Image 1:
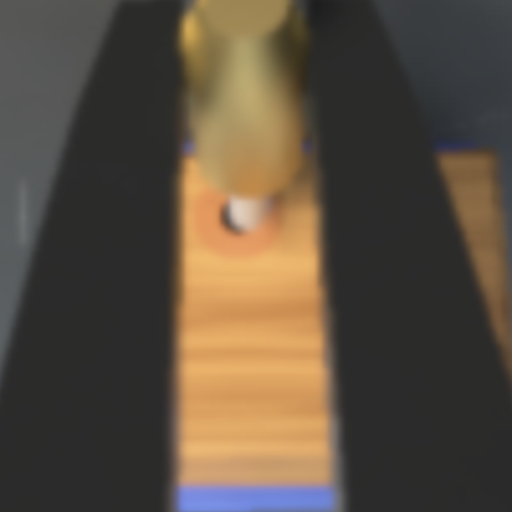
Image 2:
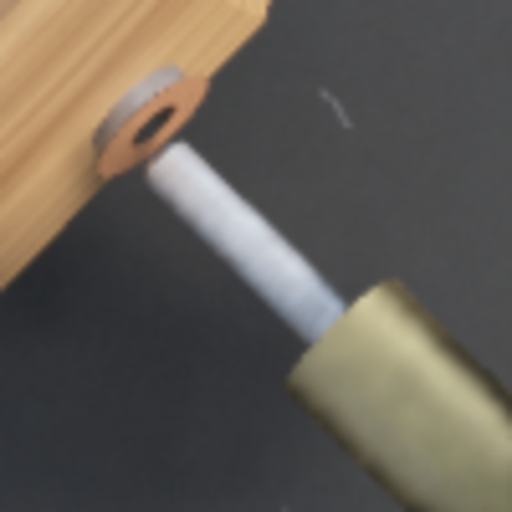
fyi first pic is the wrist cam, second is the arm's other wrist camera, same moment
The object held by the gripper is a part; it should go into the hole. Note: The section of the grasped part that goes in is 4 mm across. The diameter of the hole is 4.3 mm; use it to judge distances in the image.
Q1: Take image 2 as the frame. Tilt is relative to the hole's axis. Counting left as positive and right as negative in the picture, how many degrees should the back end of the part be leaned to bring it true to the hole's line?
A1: 2.5°

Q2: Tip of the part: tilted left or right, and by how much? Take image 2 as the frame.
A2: Left by 2.5°
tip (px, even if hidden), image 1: (249, 214)
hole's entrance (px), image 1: (238, 216)
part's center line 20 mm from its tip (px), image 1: (247, 140)
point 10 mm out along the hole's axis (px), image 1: (240, 182)
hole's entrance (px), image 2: (153, 125)
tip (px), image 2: (159, 157)
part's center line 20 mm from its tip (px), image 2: (360, 355)
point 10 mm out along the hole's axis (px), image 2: (247, 226)
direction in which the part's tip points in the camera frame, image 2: [-0.69, -0.69, 0.20]
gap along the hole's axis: 2.1 mm
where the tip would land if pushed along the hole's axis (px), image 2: (139, 135)
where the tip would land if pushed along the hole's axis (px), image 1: (248, 221)
